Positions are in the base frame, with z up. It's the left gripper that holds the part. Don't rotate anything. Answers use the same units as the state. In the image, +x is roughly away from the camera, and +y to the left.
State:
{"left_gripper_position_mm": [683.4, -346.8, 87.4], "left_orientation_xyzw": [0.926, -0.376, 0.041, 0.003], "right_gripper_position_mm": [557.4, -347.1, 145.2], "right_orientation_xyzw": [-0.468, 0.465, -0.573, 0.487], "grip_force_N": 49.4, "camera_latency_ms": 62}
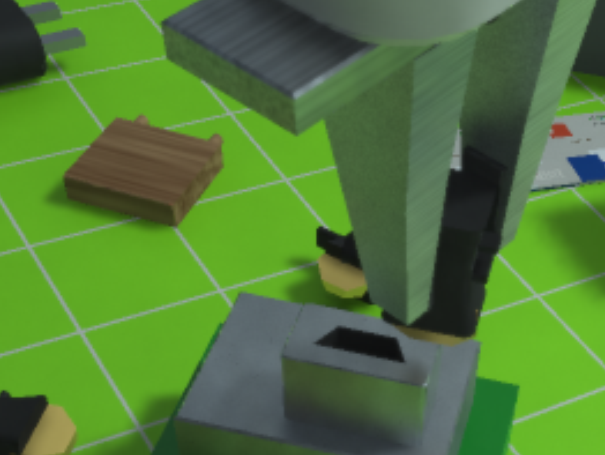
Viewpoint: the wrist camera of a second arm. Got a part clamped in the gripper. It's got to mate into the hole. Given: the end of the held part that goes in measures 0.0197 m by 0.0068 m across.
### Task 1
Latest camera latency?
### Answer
62 ms
